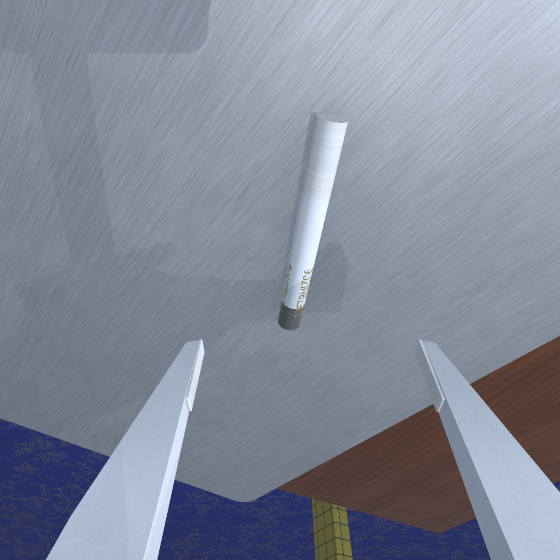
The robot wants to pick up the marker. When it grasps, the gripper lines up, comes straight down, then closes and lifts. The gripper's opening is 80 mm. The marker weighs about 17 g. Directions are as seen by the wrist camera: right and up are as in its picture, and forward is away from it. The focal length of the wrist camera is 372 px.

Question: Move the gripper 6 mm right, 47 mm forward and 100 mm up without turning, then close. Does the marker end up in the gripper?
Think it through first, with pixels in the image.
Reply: Open fingertips: (234, 131) and (393, 130)
Their height above the table: 8 mm
Way in: clear.
The fingers overlap it by 9 mm from their tips.
Width at the pads: 16 mm
Once gripped, the pads press on it head-on.
Weight: about 17 g
Center of mass: (306, 238), 63 mm horizontally from the middle of where it's gripped
The pads can hold that.
Answer: Yes
